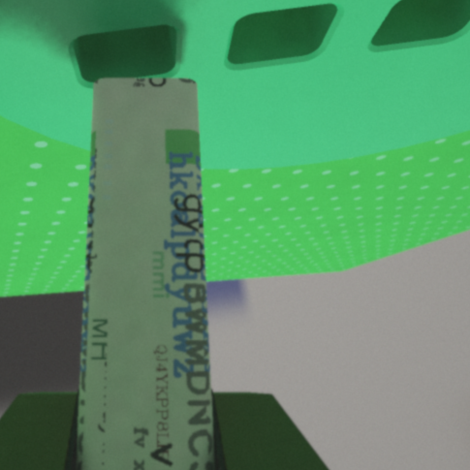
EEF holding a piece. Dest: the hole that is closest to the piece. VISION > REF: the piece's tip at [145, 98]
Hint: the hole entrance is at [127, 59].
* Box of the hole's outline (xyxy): [70, 26, 178, 88]
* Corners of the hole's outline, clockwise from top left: [70, 40], [178, 26], [175, 76], [83, 88]
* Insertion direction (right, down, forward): [-0.13, -0.92, 0.37]
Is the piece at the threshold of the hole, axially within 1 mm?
No
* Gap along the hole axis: 8.6 mm
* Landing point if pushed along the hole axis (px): [139, 59]
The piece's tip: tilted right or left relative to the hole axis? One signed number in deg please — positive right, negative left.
7.5
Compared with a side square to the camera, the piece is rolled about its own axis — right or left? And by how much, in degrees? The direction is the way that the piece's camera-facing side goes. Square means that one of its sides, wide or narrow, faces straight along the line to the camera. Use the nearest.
0.0°
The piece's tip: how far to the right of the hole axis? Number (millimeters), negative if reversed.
2.2
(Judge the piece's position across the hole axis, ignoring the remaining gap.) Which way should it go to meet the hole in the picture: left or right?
Left
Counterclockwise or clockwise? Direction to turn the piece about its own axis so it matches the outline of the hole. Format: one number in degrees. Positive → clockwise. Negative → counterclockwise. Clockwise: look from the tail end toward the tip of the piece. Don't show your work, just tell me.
-1.9
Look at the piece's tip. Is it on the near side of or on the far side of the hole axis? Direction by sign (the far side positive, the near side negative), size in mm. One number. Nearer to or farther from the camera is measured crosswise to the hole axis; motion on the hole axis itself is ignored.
0.5
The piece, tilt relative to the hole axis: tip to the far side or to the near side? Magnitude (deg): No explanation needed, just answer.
Near side, 1.6°
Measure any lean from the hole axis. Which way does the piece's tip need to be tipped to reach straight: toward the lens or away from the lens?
Away from the lens, by 1.6°.
